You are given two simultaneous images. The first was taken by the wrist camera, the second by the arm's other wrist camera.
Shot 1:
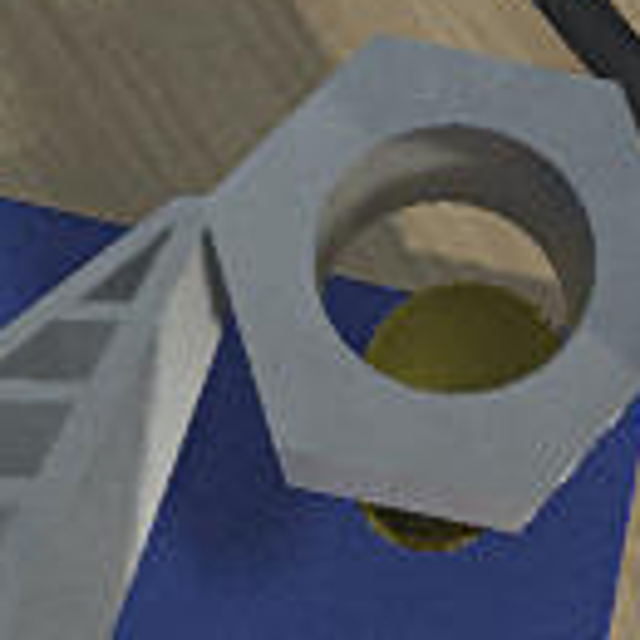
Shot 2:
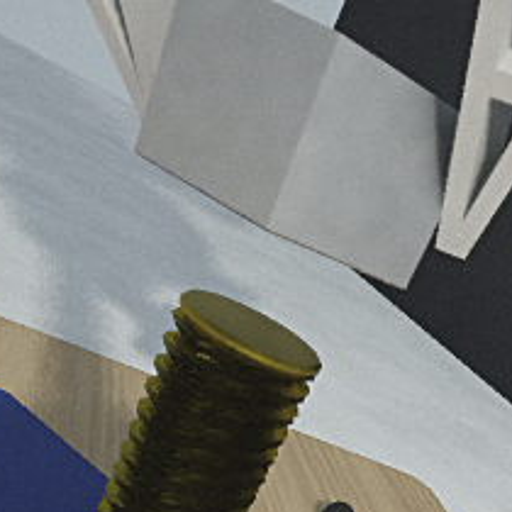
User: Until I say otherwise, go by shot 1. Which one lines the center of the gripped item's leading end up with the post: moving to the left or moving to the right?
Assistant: Right
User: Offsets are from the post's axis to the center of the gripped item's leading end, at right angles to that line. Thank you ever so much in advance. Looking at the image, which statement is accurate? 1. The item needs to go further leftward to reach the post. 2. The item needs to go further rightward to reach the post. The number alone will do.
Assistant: 2
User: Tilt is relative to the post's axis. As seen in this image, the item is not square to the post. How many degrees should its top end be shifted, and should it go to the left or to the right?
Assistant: 2 degrees, to the right
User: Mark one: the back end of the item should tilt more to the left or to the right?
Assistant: right
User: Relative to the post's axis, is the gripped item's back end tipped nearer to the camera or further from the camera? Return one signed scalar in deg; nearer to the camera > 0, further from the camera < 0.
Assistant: 1
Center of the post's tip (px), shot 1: [469, 380]
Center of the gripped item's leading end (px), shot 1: [444, 318]
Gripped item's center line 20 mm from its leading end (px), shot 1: [455, 256]
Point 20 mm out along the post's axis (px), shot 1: [491, 331]
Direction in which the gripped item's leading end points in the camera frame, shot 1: [-0.08, 0.31, 0.95]
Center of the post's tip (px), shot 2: [255, 326]
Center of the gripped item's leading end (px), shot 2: [281, 218]
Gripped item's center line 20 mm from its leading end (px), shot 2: [341, 63]
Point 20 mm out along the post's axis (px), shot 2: [315, 190]
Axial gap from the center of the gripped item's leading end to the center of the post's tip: 14 mm
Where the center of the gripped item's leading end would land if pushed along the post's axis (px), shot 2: [240, 312]
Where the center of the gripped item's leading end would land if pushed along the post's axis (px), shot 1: [432, 355]
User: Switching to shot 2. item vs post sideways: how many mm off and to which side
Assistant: 3 mm, left
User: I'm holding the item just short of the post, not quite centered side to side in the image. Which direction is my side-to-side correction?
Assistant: Rightward.
